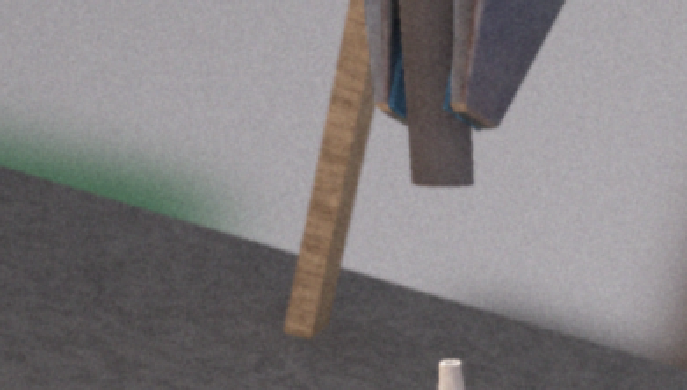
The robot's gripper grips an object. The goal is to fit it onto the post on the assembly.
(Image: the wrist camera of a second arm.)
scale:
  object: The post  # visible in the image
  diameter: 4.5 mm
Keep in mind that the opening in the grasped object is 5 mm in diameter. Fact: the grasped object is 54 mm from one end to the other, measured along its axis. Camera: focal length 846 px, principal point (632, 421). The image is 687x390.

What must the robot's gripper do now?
Move the object 1 mm left and 1 mm closer to the camera. Then push it straight on.
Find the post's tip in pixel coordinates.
(450, 363)
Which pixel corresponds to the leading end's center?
(443, 184)
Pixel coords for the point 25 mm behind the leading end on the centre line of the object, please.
(433, 16)
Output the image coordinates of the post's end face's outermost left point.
(439, 363)
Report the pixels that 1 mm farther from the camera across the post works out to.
1.5
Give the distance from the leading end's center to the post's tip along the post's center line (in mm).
30 mm
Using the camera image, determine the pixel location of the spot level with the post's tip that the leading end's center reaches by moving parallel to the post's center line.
(453, 361)
